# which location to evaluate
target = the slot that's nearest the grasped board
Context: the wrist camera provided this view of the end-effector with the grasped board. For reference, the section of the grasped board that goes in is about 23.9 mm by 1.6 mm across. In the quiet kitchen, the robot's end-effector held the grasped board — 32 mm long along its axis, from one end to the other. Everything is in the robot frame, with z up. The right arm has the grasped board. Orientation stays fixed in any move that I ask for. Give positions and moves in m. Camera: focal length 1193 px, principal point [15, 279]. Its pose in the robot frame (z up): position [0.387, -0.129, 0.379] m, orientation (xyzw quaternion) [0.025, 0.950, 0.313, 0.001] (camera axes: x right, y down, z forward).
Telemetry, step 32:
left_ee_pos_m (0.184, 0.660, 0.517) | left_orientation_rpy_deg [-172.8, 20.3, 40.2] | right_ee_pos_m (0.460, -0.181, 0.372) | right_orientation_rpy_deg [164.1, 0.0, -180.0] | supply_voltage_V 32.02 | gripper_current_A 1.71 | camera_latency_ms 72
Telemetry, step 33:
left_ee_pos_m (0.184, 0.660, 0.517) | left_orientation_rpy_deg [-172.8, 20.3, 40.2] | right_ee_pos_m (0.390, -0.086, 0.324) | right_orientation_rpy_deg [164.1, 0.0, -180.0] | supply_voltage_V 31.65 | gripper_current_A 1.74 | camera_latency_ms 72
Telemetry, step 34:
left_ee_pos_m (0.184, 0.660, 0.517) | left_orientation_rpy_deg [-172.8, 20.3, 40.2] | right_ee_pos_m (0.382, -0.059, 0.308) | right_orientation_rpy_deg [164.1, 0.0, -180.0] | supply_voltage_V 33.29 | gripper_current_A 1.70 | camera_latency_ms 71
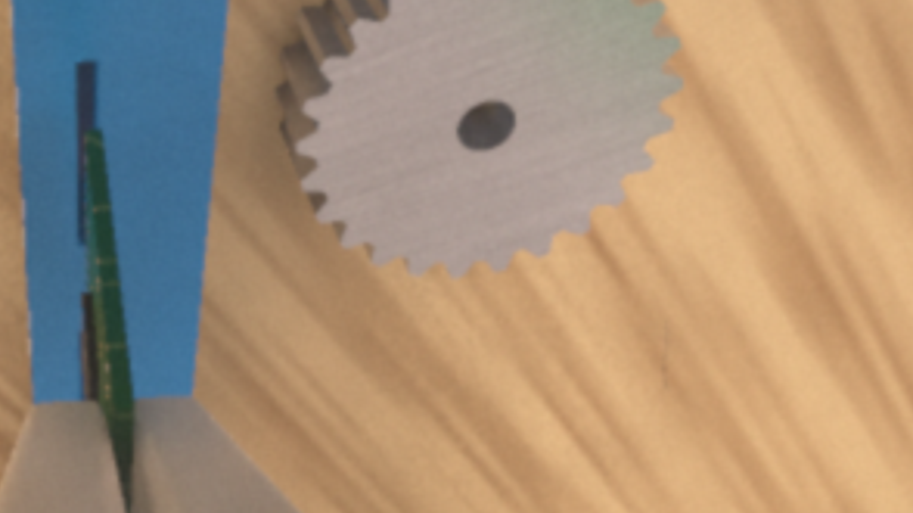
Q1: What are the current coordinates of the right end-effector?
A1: (0.382, -0.059, 0.308)
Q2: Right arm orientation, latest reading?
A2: [164.1, 0.0, -180.0]
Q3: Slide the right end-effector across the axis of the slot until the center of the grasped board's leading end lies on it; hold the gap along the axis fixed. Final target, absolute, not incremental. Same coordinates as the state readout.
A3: (0.382, -0.059, 0.308)
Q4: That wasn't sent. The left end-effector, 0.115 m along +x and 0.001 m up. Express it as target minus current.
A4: (0.115, 0.000, 0.001)
